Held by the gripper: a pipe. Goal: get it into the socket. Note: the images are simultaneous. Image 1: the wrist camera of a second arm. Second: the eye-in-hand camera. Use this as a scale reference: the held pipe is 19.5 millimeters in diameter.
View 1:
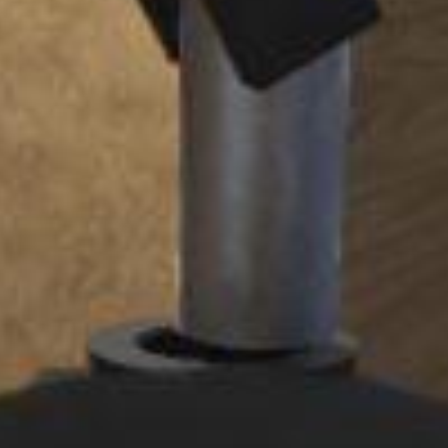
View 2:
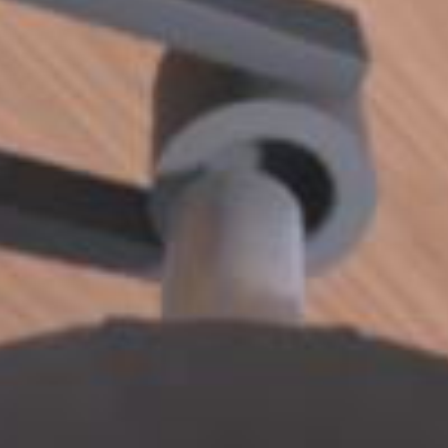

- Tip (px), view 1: [255, 326]
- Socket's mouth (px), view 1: [221, 341]
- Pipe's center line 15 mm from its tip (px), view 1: [259, 203]
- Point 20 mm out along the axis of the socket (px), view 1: [224, 179]
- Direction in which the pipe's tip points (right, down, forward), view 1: [-0.02, 0.96, 0.28]
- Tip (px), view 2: [234, 224]
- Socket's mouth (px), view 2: [263, 198]
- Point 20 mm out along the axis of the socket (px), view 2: [269, 283]
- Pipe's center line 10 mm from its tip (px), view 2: [233, 265]
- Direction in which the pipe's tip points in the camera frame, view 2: [0.05, -0.63, 0.78]
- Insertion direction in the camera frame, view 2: [0.00, -0.63, 0.77]
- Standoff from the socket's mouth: 2.6 mm
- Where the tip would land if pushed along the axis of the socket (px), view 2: [234, 213]
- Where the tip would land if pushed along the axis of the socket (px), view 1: [254, 347]
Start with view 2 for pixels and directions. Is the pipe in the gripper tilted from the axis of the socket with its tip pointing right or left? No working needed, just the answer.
Right
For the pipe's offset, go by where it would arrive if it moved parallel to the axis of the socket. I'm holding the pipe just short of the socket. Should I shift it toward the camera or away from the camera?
I should shift it toward the camera.
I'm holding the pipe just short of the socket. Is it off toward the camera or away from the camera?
It's off away from the camera.
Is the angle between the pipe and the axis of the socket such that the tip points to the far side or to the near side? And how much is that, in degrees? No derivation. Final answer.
1° to the far side
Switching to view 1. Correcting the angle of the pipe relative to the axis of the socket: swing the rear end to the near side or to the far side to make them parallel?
Far side
